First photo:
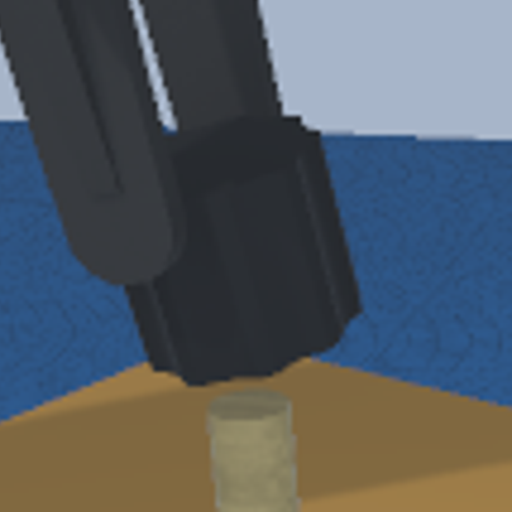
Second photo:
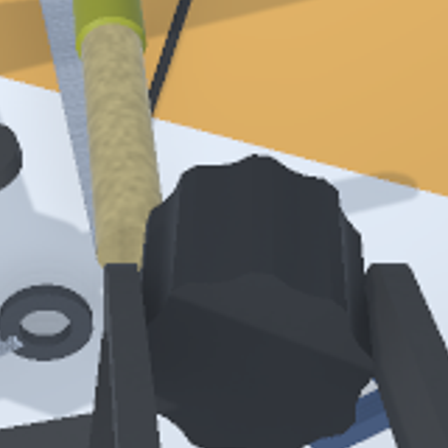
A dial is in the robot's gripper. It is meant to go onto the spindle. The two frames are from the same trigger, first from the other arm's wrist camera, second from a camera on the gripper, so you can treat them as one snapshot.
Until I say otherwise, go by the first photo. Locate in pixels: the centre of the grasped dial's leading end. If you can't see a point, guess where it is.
(255, 331)
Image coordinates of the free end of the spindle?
(248, 404)
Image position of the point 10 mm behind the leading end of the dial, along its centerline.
(228, 234)
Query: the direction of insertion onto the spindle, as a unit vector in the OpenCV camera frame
[0.03, 0.93, 0.36]
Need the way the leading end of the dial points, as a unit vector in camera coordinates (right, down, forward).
[0.19, 0.87, 0.46]
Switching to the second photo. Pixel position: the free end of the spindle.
(133, 253)
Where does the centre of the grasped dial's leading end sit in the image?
(252, 242)
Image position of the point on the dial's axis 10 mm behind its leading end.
(251, 311)
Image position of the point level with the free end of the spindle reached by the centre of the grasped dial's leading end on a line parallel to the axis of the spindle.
(248, 223)
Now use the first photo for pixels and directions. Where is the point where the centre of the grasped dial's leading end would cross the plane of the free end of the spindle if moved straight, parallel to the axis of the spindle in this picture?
(258, 356)
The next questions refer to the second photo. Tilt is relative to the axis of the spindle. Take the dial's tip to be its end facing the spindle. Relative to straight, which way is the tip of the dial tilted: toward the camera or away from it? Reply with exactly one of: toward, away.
away
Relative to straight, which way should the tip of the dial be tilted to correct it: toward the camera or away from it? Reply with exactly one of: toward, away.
toward
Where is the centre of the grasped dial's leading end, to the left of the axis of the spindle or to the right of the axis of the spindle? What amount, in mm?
12 mm right
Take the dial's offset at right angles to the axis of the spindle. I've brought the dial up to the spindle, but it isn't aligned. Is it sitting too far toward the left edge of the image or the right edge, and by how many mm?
The right edge, 12 mm
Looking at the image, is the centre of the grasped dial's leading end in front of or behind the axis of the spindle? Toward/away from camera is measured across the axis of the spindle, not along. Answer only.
In front
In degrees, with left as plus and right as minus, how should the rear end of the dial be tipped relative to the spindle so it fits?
-8.0°
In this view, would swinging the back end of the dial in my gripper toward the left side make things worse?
Yes
